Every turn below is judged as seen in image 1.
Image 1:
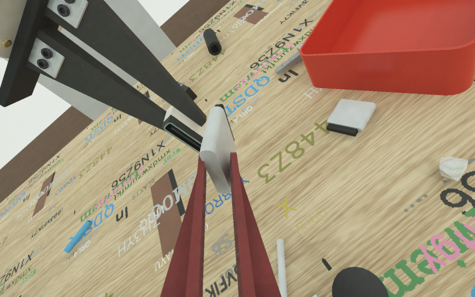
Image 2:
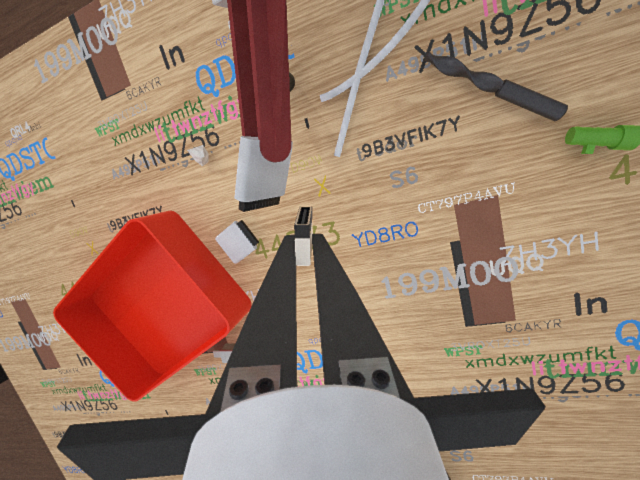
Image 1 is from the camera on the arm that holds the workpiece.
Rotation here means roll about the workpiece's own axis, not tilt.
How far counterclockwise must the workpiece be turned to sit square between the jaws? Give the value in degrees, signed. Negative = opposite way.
-15.2
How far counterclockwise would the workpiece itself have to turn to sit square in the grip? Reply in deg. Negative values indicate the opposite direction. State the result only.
-15.2
